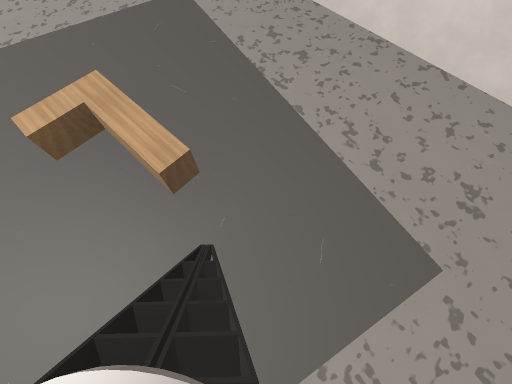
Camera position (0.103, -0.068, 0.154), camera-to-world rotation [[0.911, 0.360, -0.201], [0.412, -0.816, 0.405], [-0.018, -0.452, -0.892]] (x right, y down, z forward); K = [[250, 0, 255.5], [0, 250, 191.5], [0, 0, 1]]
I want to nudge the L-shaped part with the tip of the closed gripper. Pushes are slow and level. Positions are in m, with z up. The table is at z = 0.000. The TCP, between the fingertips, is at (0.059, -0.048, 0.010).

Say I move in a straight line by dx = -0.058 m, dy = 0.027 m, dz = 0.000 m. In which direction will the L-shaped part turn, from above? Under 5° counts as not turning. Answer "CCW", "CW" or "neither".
neither

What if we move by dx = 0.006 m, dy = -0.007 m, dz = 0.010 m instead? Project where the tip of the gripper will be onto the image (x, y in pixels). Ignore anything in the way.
(207, 262)

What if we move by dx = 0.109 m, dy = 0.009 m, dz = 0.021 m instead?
(425, 318)

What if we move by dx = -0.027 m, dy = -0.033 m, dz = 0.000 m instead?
(135, 284)
